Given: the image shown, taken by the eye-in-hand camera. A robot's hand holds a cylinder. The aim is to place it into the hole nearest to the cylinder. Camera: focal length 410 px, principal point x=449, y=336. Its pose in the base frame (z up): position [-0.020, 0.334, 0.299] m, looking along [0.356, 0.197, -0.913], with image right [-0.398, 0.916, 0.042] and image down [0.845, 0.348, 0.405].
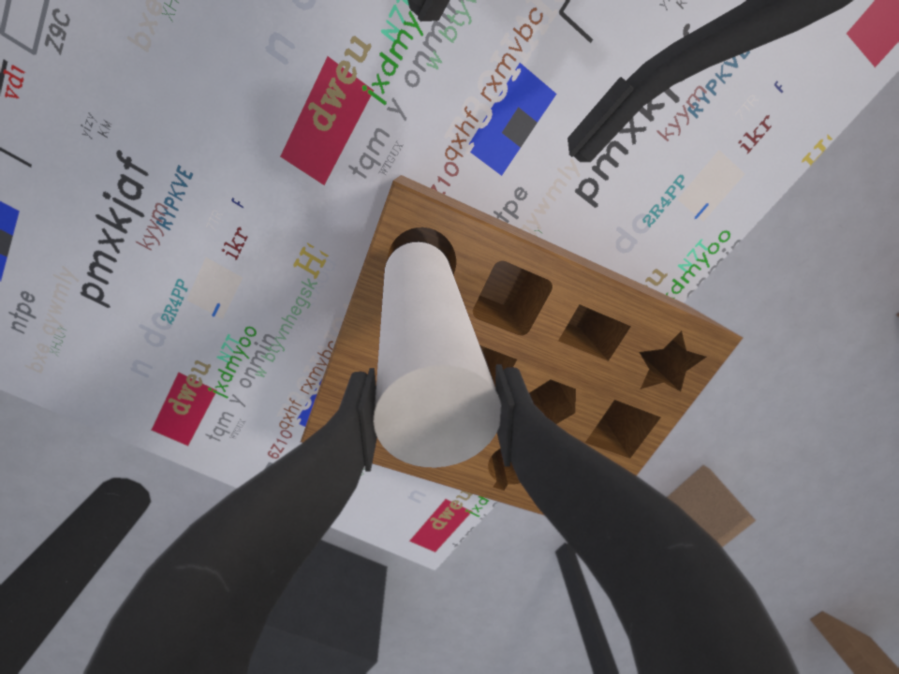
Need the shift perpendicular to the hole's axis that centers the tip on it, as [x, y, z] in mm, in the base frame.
[-2.6, 0.8, 0.0]
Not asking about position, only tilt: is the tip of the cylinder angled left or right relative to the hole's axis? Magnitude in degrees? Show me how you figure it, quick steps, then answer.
Tip at x=417, y=274
50 mm back along its center line: x=424, y=318
If it were straight, that would be at x=414, y=310
The difference has a component of 9.8 px right
At about 2.68 px/mm, that's 9.8 / 2.68 = 3.7 mm
Its rear end leans asin(3.7 / 50) = 4° that way, so its tip points left
Answer: left, 4 degrees
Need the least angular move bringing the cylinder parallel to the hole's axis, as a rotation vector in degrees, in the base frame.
[5, -2, 0]
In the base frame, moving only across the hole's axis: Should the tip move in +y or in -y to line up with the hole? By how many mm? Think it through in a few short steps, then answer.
Move right ≈ 1.7 mm, along [-0.40, 0.92, 0.00]
Move down in the image ≈ -2.1 mm, along [0.92, 0.40, 0.00]
y: 1.7 × 0.92 + -2.1 × 0.4 = 0.7 mm
Answer: +y, 0.7 mm
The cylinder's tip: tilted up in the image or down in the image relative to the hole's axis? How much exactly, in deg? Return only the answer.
up, 4 degrees
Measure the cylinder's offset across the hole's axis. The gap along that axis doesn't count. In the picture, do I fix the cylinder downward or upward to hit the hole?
Fix it upward in the picture.
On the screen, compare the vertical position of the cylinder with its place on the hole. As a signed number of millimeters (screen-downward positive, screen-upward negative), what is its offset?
+2.1 mm
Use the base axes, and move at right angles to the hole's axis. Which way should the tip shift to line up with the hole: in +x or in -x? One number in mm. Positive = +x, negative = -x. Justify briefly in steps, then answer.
Move right ≈ 1.7 mm, along [-0.40, 0.92, 0.00]
Move down in the image ≈ -2.1 mm, along [0.92, 0.40, 0.00]
x: 1.7 × -0.4 + -2.1 × 0.92 = -2.6 mm
Answer: -2.6
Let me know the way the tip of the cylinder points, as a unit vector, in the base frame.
[-0.03, -0.09, -1.00]
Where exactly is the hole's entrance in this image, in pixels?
x=422, y=262
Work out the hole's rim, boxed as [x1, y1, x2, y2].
[387, 227, 456, 295]
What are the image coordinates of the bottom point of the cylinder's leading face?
x=418, y=305
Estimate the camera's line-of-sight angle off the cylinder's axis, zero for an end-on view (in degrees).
19 degrees
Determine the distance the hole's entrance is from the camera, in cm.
21.7 cm
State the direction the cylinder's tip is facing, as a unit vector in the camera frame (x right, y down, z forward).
[-0.12, -0.46, 0.88]
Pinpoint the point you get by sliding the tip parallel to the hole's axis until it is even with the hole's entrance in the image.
x=418, y=266
